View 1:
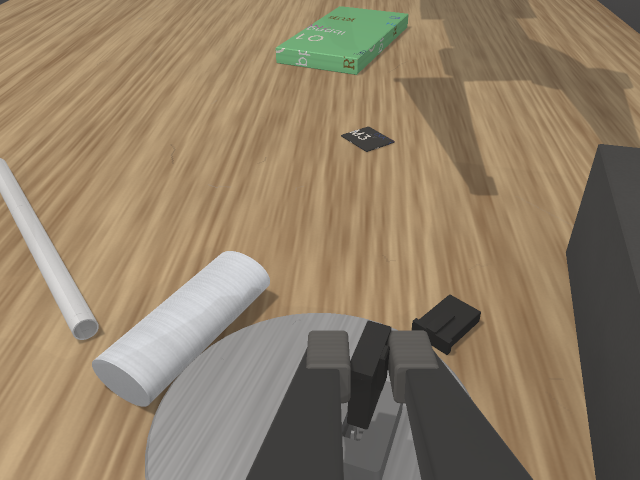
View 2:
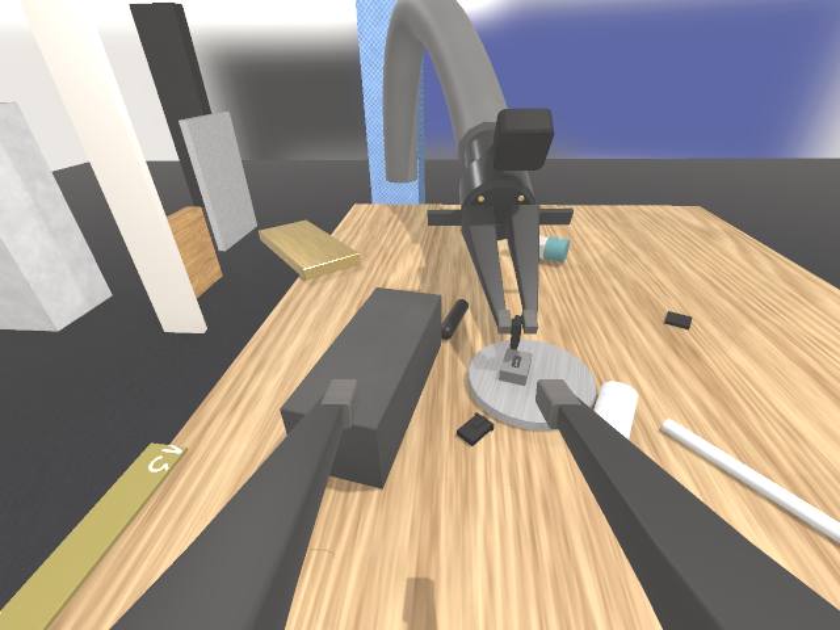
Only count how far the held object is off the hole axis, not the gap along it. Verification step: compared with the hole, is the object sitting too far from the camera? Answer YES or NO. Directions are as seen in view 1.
NO
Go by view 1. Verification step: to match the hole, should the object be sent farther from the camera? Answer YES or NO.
YES
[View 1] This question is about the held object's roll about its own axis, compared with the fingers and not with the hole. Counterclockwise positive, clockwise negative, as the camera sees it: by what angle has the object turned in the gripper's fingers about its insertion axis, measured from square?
-20°
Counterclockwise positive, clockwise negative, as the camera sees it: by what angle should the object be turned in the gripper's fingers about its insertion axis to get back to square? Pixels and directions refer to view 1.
20°
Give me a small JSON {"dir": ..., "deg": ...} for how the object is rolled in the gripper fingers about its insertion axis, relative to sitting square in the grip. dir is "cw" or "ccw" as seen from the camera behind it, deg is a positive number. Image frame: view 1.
{"dir": "cw", "deg": 20}
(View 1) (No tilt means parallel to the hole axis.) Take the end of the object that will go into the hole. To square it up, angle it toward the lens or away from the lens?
Toward the lens
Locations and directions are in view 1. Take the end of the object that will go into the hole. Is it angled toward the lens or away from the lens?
Away from the lens
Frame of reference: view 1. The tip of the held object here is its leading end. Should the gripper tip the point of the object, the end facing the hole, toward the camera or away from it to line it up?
Toward the camera
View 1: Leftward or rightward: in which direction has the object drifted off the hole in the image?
Rightward
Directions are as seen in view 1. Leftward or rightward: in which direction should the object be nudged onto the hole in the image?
Leftward
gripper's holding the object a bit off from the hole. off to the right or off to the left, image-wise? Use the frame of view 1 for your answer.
to the right
